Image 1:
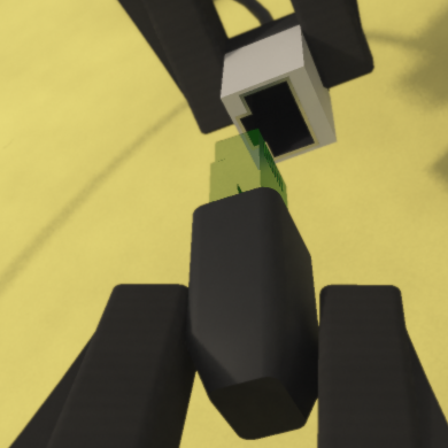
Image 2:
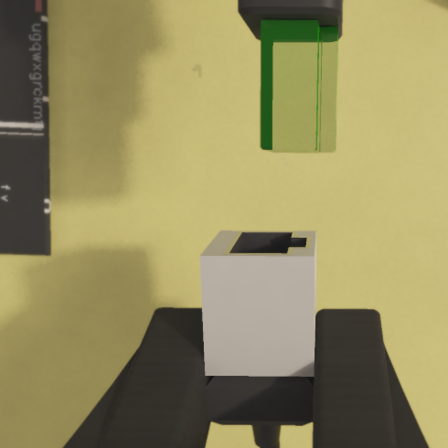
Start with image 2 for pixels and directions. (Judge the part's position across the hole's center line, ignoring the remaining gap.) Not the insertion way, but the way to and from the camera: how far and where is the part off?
1.8 mm too close to the camera
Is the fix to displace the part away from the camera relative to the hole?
Yes
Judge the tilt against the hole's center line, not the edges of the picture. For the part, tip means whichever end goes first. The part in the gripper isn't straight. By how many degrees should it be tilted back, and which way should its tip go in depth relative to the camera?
6°, tip away from the camera
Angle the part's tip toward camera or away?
away
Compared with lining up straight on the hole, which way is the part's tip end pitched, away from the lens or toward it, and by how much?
Toward the lens, 6°
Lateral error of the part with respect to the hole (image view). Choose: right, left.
Right
